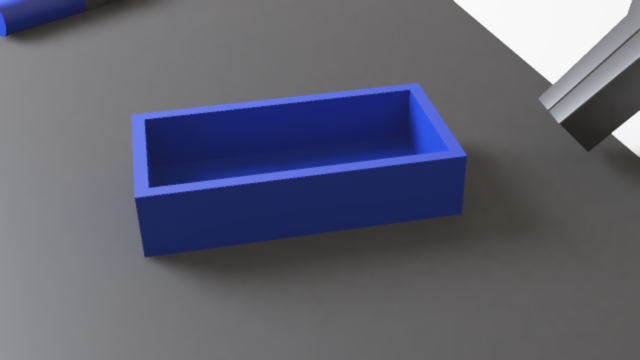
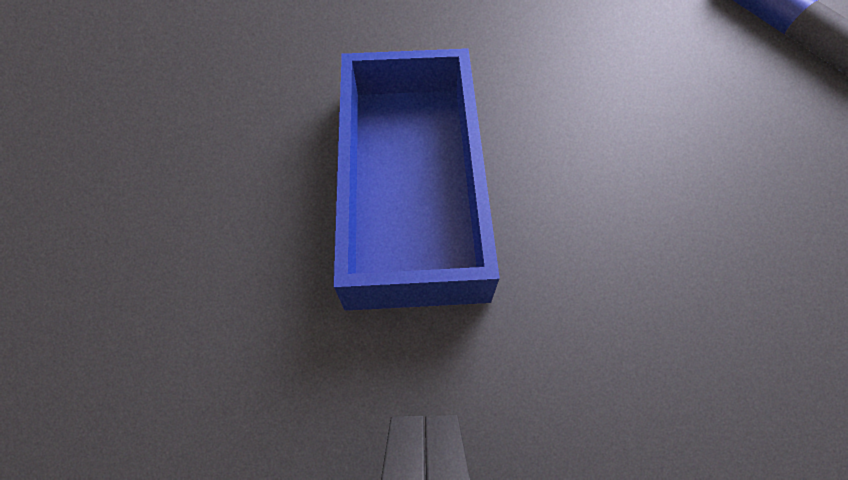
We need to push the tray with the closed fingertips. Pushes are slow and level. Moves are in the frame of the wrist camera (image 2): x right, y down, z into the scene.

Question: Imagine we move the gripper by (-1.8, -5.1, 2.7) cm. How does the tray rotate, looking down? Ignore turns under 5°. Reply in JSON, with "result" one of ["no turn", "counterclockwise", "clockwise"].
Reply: {"result": "clockwise"}

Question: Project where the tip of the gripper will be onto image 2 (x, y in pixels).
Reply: (370, 250)

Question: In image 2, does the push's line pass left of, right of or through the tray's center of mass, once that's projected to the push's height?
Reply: Left of it

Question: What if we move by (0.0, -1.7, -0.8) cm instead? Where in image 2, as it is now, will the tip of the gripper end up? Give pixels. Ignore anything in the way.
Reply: (425, 386)

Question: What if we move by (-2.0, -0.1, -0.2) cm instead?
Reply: (351, 442)

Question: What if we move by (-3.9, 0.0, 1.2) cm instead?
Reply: (292, 425)
